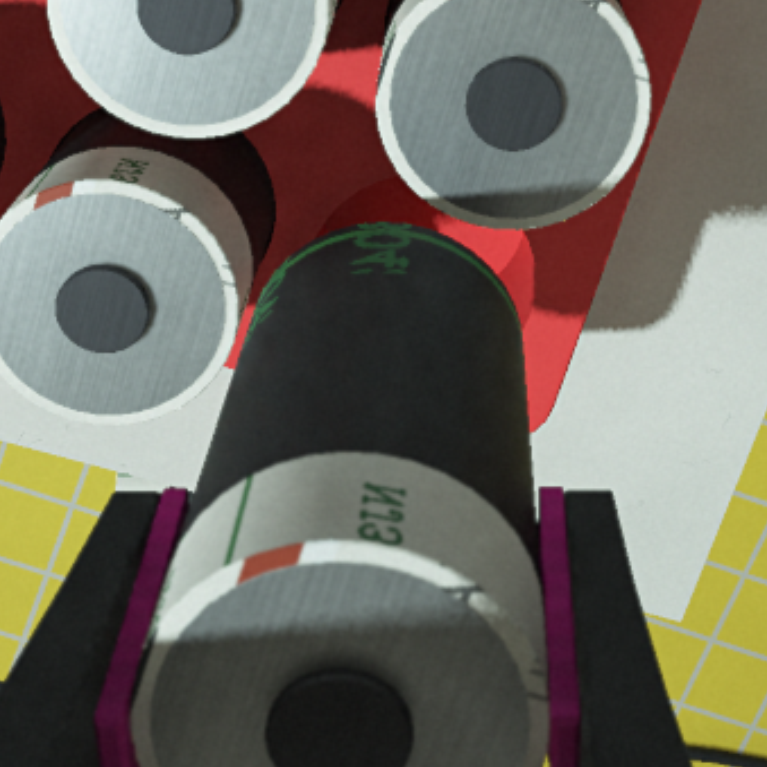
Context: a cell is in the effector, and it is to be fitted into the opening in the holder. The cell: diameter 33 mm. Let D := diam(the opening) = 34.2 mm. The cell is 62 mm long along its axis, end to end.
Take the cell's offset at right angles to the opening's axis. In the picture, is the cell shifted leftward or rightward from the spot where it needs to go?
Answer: It's shifted leftward.
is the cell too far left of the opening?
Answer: yes
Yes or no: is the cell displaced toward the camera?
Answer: Yes
